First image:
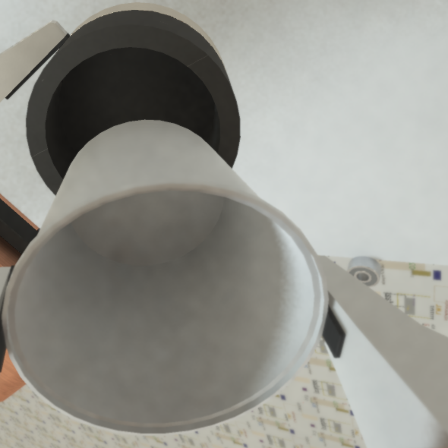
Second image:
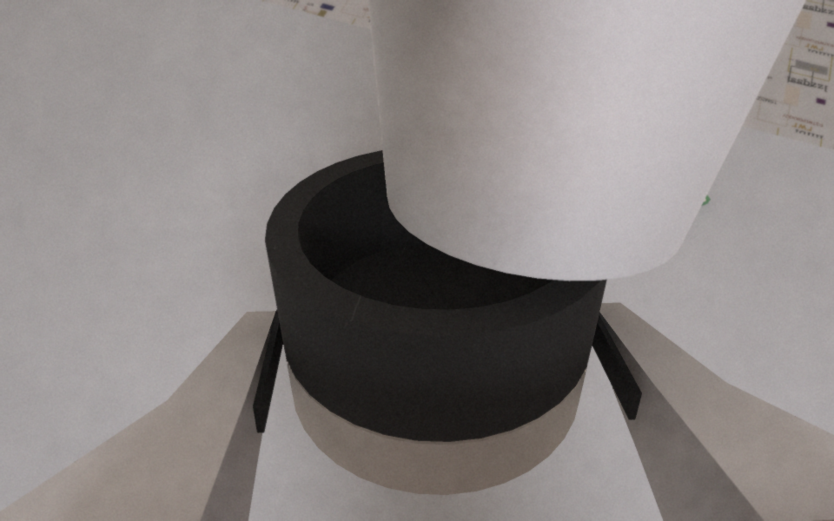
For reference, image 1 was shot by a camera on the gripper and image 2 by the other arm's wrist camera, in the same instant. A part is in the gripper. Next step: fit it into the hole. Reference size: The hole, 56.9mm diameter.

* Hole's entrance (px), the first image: (131, 137)
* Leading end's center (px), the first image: (145, 198)
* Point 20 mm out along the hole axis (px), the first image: (127, 162)
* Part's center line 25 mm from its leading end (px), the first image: (151, 239)
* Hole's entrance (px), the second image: (438, 219)
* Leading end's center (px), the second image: (531, 202)
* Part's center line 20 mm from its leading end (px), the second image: (550, 96)
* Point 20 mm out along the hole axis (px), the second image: (440, 127)
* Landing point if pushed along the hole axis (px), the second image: (527, 239)
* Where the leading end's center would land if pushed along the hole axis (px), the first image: (146, 187)
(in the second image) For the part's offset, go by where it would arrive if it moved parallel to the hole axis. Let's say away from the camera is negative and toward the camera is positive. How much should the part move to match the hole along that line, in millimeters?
-5.3 mm
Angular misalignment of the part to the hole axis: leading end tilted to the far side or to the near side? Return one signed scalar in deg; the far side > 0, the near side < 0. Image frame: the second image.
-6
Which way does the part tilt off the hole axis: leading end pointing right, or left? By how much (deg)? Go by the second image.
3° left
